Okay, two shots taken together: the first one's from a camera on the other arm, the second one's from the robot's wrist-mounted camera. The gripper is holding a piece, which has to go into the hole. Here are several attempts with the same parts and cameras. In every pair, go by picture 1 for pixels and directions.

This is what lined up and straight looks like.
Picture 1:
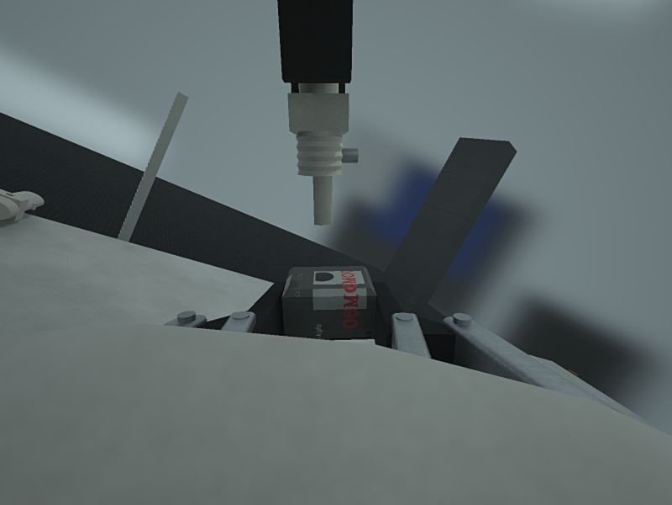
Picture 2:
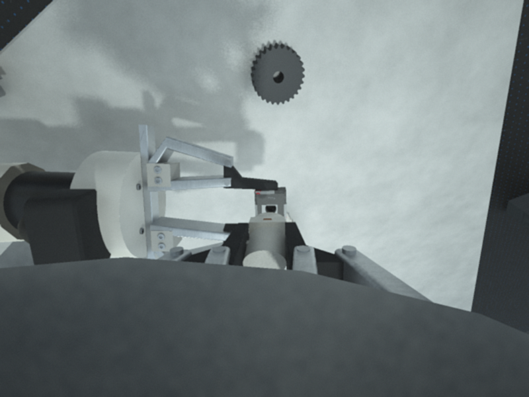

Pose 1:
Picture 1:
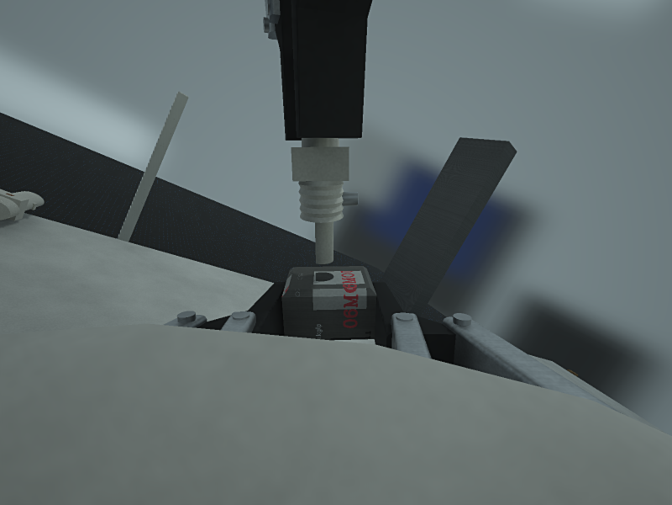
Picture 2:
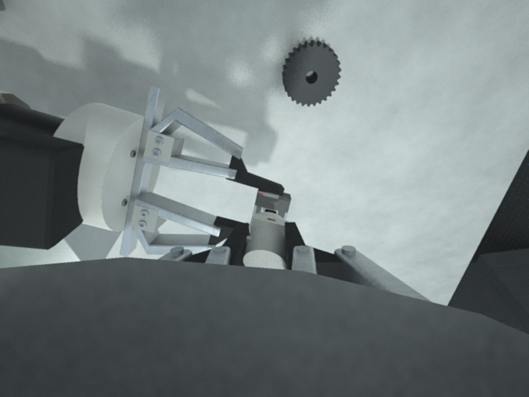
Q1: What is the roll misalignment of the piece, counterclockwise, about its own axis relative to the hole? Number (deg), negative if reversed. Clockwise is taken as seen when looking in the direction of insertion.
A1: 0

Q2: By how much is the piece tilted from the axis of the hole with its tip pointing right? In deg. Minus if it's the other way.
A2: 0

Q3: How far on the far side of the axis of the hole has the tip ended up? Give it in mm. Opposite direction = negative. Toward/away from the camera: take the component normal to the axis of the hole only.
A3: 0.0

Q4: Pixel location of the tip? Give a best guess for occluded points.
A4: [322, 260]

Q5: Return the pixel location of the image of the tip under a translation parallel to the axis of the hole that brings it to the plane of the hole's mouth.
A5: [322, 276]

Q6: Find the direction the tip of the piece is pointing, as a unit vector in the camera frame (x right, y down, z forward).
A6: [0.00, 0.95, 0.32]
